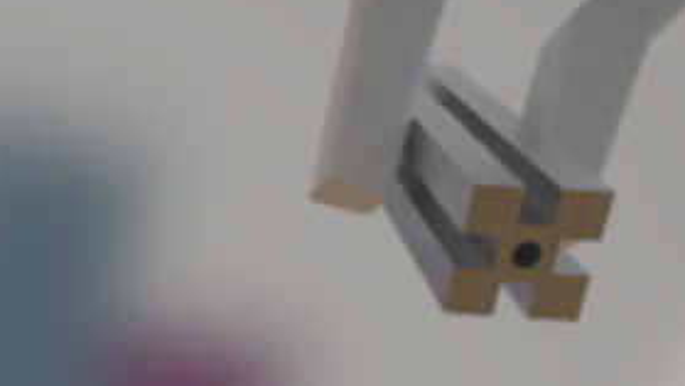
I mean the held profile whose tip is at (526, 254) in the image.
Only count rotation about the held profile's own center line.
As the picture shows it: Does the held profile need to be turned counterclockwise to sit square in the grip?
no
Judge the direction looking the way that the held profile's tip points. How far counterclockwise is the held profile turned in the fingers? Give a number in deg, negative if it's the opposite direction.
-11
